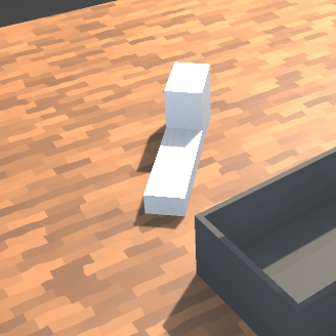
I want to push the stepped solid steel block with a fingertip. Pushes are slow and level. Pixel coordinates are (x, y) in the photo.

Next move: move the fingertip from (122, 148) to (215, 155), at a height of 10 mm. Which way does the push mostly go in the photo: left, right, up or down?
right

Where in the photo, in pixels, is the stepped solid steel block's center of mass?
(183, 128)

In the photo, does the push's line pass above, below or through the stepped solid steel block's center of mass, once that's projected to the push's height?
Below it

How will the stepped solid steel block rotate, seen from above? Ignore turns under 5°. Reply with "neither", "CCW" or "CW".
CCW
